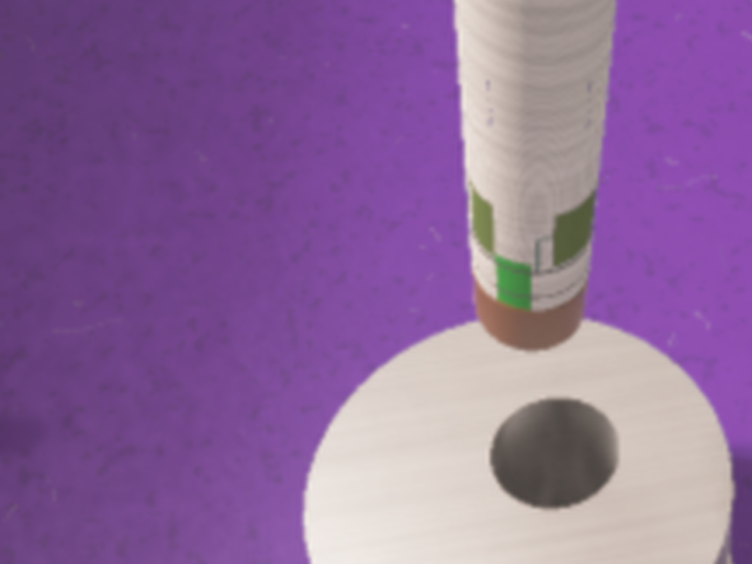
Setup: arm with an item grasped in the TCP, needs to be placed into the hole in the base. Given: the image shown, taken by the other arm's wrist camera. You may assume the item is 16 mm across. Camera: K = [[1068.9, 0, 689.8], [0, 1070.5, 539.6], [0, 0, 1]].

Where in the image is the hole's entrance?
[554, 451]

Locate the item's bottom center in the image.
[530, 308]

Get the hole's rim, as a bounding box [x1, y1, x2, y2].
[489, 397, 620, 509]

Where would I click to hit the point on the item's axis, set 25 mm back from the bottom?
[532, 195]

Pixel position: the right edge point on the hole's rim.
[618, 437]

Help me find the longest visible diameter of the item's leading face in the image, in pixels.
95

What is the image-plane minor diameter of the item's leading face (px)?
79

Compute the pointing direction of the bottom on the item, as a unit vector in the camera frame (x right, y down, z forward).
[-0.15, 0.37, 0.92]

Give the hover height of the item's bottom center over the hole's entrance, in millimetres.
39.2

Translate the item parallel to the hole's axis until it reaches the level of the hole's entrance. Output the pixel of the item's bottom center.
[561, 448]

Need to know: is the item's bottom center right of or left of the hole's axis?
right

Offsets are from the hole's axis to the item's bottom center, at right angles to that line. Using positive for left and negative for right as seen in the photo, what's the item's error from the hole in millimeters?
-1.3 mm

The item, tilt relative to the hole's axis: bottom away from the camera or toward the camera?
away

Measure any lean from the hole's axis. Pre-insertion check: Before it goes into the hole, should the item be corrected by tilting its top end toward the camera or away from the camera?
Its top end should be tilted 6.6° away from the camera.

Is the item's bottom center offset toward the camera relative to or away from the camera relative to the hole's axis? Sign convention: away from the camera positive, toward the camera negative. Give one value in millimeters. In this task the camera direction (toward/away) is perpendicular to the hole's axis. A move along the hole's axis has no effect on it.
0.4
